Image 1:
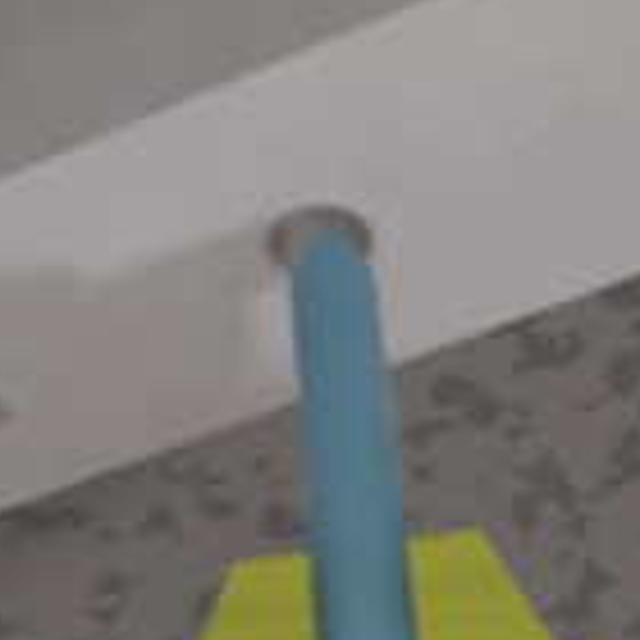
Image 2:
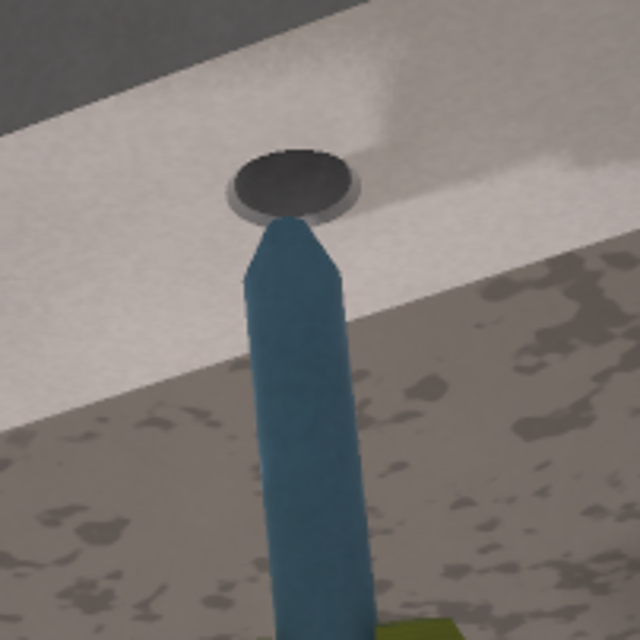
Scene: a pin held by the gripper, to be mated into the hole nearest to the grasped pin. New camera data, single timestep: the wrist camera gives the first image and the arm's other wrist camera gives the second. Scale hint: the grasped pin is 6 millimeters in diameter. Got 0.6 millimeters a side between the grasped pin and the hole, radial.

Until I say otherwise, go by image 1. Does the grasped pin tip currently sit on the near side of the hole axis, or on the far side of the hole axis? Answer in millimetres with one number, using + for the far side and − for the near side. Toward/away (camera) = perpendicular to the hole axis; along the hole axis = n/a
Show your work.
Image 1: leading end at (329, 246), hole at (319, 248)
Image 2: leading end at (287, 228), hole at (294, 191)
Let g be the gap along the axis, d the offset away from image 1's camera, and s the offset to the right in image 1
s ≈ 0.6 mm
In image 1 it looks -0.1 mm out along the axis: 0.71 g + 0.7 d = -0.1
In image 2 it looks 2.2 mm out along the axis: 0.83 g - 0.56 d - 0.01 s = 2.2
Solving: g = 1.5 mm, d = -1.7 mm
=> -1.7
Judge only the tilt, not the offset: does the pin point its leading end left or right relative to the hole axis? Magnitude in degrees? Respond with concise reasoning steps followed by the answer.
Leading end at (329, 246)
30 mm back along its center line: (367, 603)
If it were straight, that would be at (361, 607)
The difference has a component of 5.8 px right
At about 16.52 px/mm, that's 5.8 / 16.52 = 0.4 mm
Its back end leans asin(0.4 / 30) = 1° that way, so its leading end points left
=> 1° left
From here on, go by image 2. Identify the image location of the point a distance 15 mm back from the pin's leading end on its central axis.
(309, 450)
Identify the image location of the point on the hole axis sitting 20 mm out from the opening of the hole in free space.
(328, 488)
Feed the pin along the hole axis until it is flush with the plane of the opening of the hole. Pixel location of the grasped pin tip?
(284, 207)
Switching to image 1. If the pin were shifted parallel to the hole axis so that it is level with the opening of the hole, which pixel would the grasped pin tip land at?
(327, 230)
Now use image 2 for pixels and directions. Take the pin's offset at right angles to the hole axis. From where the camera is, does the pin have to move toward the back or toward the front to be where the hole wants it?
front
